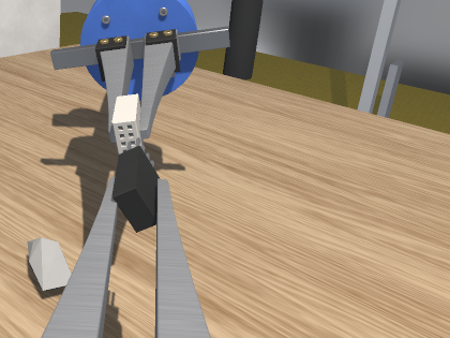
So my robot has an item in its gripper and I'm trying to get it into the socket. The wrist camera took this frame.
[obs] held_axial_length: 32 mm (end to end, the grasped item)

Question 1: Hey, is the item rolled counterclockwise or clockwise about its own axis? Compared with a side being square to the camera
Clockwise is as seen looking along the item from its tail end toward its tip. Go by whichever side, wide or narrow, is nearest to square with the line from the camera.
counterclockwise
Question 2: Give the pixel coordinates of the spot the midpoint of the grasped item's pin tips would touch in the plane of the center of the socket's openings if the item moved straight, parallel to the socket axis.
[142, 135]
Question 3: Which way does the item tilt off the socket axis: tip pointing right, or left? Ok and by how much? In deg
right, 0.4°
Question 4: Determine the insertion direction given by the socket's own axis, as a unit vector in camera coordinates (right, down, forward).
[0.03, -0.42, 0.90]
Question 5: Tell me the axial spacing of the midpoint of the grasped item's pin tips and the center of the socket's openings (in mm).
11.8 mm
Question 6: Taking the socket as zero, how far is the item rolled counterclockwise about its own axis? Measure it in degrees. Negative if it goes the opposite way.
19.4
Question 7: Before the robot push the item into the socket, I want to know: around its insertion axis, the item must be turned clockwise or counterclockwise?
Clockwise
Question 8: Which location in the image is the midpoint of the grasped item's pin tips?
[141, 152]
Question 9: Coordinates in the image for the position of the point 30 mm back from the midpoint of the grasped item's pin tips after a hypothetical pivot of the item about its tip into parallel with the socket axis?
[137, 205]
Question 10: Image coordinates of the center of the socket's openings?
[127, 139]
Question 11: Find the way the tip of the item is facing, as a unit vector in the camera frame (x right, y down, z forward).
[0.04, -0.42, 0.90]
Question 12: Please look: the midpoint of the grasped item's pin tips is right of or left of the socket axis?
right
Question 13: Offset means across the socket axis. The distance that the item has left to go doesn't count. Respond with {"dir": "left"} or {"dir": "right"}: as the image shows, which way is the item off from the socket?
{"dir": "right"}
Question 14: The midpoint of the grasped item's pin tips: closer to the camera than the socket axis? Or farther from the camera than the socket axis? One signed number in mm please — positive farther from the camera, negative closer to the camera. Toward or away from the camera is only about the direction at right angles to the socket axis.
-2.4
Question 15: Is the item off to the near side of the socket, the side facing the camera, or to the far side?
near
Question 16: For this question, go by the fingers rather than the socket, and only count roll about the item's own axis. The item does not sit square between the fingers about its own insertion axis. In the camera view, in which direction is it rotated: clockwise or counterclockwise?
Counterclockwise
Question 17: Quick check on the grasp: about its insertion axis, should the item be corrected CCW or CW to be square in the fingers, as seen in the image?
CW
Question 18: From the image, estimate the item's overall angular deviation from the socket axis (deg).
0.5°
